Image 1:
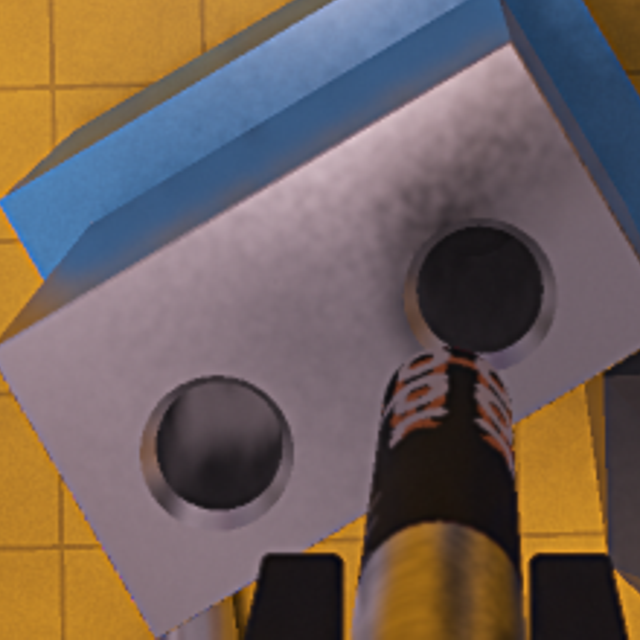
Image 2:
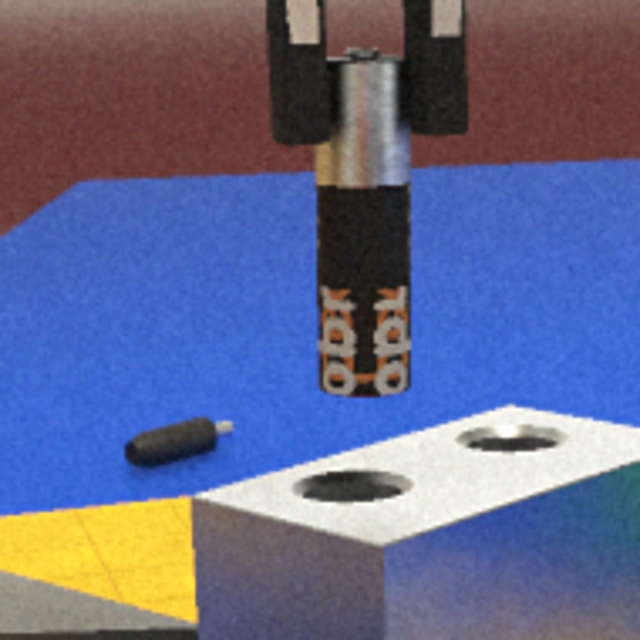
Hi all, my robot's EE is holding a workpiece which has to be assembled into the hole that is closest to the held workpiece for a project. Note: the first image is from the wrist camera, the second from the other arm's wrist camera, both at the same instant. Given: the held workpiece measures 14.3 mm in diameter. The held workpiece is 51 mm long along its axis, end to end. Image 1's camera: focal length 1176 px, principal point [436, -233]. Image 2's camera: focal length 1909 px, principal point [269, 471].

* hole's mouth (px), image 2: [352, 485]
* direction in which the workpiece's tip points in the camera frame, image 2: [0.02, 0.97, 0.25]
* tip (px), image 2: [364, 388]

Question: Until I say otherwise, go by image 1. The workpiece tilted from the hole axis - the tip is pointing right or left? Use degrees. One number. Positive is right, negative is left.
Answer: 1
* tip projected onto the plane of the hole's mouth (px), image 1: [446, 352]
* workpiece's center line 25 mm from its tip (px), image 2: [363, 226]
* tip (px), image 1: [446, 410]
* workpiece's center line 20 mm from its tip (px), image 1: [443, 521]
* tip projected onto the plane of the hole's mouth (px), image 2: [367, 472]

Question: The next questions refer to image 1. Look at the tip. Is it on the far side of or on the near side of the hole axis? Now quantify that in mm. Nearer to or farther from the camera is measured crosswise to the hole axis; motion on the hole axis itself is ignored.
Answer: 6.7 mm to the far side

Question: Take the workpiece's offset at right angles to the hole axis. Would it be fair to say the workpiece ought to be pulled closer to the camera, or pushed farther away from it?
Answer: pulled
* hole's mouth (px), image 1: [480, 295]
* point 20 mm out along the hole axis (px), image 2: [347, 357]

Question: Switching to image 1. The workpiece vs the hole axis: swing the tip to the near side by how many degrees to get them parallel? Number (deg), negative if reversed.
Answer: 0

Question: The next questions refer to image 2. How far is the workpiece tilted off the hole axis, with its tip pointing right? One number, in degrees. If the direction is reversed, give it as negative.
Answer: -1
